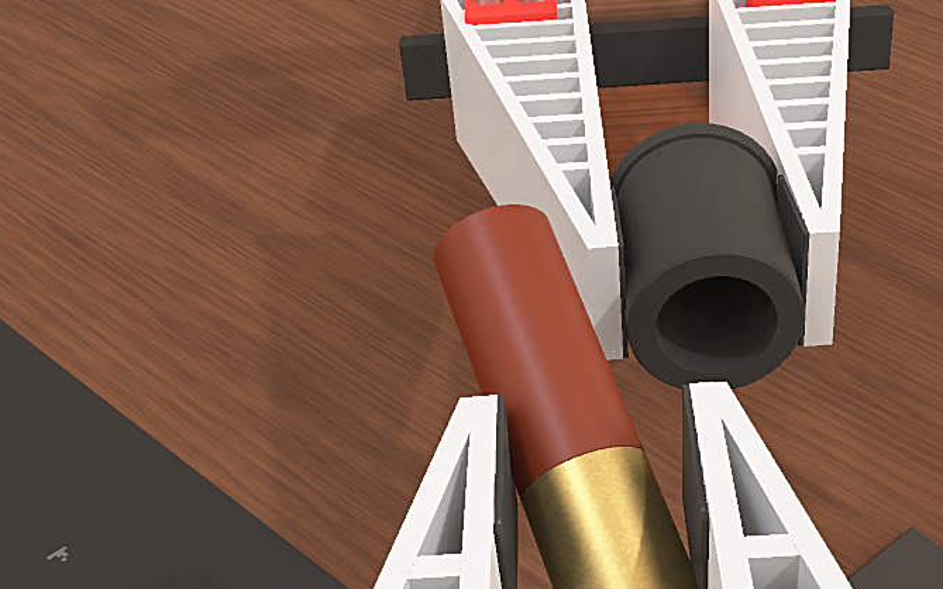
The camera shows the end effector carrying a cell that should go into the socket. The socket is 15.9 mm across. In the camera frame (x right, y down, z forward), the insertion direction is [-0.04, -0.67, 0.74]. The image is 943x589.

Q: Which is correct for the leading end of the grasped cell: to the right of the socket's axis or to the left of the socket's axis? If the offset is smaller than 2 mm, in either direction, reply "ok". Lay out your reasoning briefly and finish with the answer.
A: Tip at [491, 240], socket at [716, 326]
Gap along the axis ≈ 5.2 mm
Pushed straight in, it lands at [491, 216]
Its miss has a component of 214.0 px left
Scale that way ≈ 8.01 px/mm
Offset = 214.0 / 8.01 = 26.7 mm
=> Left
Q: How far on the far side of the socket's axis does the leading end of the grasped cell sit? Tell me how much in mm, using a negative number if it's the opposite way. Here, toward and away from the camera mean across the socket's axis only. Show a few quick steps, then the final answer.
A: Tip at [491, 240], socket at [716, 326]
Gap along the axis ≈ 5.2 mm
Pushed straight in, it lands at [491, 216]
Its miss has a component of 128.7 px to the near side
Scale that way ≈ 6.6 px/mm
Offset = 128.7 / 6.6 = 19.5 mm
=> -19.5
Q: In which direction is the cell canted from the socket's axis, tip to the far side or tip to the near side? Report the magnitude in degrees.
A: Near side, 25°
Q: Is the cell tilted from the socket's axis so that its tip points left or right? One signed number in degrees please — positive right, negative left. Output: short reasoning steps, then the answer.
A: Tip at [491, 240]
30 mm back along its center line: [578, 465]
If it were straight, that would be at [484, 410]
The difference has a component of 81.4 px right
At about 9.69 px/mm, that's 81.4 / 9.69 = 8.4 mm
Its tail end leans asin(8.4 / 30) = 16° that way, so its tip points left
=> -16
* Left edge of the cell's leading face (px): [433, 260]
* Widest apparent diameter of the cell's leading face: 122 px
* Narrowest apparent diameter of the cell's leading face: 65 px
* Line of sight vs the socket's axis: 38°
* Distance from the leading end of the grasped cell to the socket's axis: 33.1 mm
